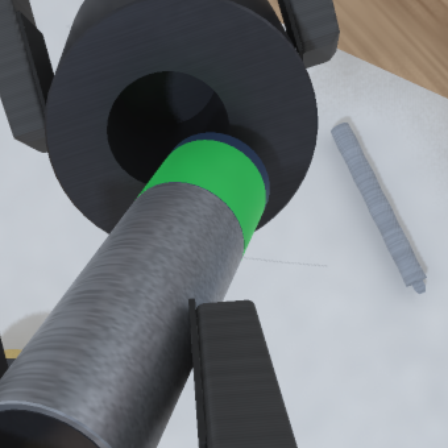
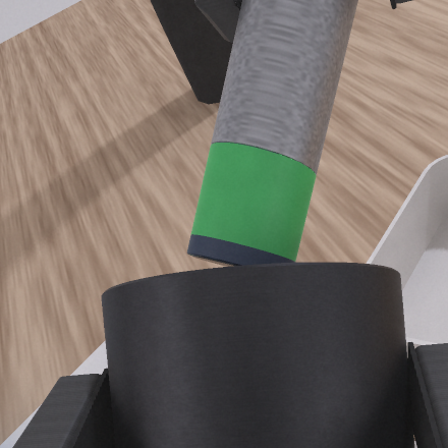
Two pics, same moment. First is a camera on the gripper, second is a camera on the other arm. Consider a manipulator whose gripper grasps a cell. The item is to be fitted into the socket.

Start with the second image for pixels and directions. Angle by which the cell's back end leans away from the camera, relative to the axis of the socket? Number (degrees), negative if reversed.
-7
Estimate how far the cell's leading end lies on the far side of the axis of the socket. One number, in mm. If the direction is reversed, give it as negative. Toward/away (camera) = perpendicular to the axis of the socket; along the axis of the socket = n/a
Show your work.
The second image: leading end at [239, 268], socket at [265, 285]
The first image: leading end at [216, 182], socket at [168, 132]
Let g be the gap along the axis, d the offset away from the second image's camera, and s the offset to the right in the second image
s ≈ -4.1 mm
In the second image it looks 3.2 mm out along the axis: 0.99 g - 0.12 d = 3.2
In the first image it looks 8.6 mm out along the axis: 0.37 g + 0.85 d + 0.37 s = 8.6
Solving: g = 4.4 mm, d = 10.0 mm
Final answer: +10.0
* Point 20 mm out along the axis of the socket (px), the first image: [170, 184]
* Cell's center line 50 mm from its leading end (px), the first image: [103, 375]
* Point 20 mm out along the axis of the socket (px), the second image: [254, 156]
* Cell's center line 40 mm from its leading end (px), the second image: [294, 31]
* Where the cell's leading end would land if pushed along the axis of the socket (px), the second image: [241, 294]
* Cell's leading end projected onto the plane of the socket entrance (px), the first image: [214, 171]
